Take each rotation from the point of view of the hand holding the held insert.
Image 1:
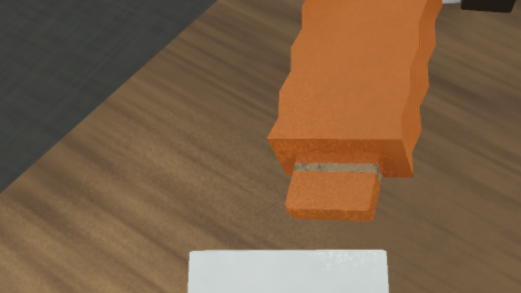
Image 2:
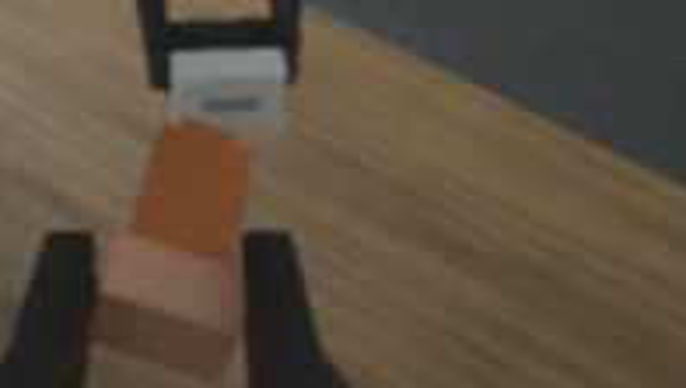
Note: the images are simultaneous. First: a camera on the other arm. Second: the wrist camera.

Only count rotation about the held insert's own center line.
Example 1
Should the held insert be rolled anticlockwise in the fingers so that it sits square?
Yes
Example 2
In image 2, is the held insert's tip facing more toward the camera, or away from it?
Away
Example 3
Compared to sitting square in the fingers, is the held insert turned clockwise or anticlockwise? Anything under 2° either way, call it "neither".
Clockwise
